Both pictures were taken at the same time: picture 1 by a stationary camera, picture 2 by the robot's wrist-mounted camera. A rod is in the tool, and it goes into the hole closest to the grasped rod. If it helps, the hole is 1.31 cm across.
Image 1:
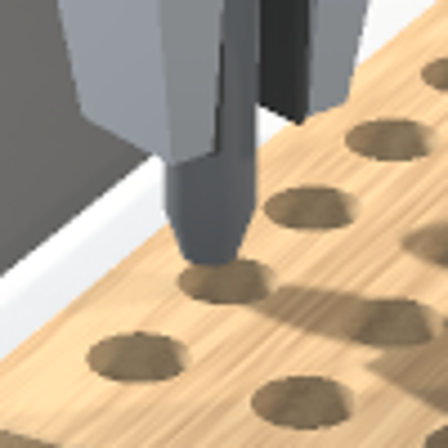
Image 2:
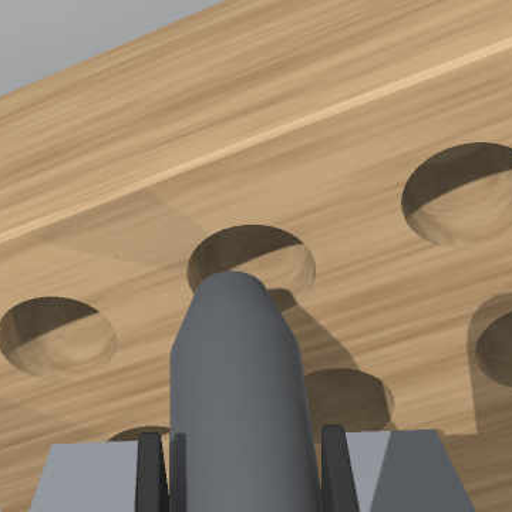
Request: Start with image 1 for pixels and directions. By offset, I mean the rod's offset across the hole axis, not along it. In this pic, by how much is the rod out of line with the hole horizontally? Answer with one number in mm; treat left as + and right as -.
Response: +2.4 mm
